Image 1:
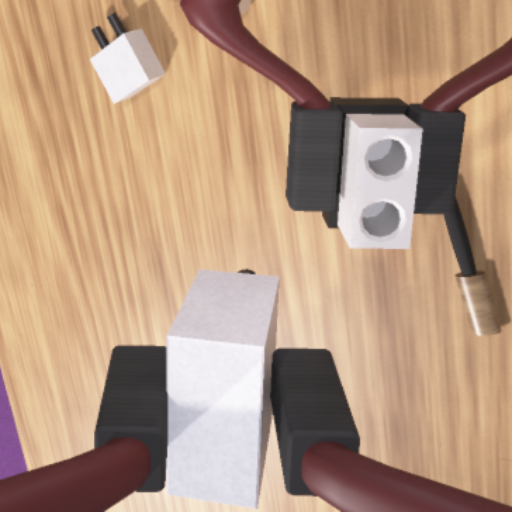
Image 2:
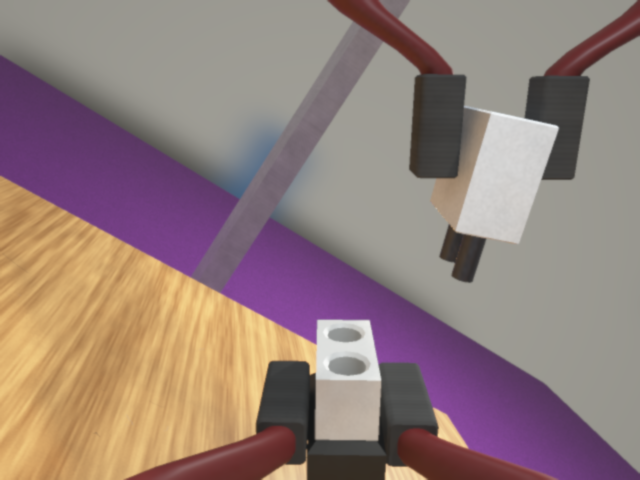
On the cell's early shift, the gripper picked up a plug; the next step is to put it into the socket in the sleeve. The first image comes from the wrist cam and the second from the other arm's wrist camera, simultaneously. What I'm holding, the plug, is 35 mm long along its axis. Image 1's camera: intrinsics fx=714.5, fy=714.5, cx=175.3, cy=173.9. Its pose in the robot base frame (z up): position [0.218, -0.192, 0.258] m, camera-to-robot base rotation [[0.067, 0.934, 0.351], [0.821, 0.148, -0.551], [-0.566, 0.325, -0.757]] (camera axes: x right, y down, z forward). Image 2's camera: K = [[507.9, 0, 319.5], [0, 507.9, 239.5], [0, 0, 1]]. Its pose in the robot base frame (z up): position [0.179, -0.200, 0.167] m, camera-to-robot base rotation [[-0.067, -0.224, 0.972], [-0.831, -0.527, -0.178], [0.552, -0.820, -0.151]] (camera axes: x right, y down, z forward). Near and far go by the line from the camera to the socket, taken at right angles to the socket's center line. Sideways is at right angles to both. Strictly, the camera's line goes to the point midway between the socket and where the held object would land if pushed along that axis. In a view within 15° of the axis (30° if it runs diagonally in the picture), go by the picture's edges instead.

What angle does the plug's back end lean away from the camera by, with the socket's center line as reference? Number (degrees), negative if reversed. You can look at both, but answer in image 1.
-5

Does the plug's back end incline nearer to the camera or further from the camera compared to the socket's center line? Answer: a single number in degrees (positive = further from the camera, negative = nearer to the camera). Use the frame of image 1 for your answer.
-5

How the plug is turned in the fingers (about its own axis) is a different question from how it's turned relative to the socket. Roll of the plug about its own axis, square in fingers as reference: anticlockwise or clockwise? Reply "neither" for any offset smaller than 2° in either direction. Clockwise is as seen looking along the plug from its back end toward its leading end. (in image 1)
neither

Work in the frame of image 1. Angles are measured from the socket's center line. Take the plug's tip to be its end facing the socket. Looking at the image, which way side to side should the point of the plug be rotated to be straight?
Left

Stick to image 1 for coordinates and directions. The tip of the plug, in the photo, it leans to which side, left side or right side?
right

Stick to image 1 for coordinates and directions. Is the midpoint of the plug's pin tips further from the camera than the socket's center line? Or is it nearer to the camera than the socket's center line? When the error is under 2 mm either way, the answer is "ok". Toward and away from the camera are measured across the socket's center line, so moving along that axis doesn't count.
further

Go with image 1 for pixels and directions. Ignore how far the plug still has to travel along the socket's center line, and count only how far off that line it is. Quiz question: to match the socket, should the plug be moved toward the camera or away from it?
Toward it

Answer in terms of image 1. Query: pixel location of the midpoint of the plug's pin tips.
(245, 311)

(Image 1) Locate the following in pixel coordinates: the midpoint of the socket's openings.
(385, 189)

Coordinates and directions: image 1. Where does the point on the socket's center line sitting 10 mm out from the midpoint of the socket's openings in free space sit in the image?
(400, 207)

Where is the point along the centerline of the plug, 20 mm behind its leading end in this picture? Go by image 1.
(229, 368)

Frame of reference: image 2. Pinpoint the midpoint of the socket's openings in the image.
(345, 346)

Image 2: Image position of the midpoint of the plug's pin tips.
(455, 268)

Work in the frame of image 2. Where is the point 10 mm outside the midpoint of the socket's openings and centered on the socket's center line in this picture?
(347, 299)

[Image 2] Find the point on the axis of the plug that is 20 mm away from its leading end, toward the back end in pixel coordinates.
(481, 183)

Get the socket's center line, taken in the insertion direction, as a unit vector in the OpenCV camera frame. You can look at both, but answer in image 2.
[-0.01, 0.96, 0.29]

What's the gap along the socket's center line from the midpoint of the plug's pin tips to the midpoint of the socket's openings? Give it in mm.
9 mm

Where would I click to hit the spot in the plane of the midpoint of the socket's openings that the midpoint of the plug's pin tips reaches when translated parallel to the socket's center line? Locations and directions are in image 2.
(451, 304)

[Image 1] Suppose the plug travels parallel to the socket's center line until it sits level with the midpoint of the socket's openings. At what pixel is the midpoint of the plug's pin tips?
(242, 289)

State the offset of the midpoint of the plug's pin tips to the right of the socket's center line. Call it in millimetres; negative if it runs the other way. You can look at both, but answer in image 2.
21

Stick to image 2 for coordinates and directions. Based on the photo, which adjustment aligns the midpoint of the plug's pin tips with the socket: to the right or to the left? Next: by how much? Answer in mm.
21 mm left

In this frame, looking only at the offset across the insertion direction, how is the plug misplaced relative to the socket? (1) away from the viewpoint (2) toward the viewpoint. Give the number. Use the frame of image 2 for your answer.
1
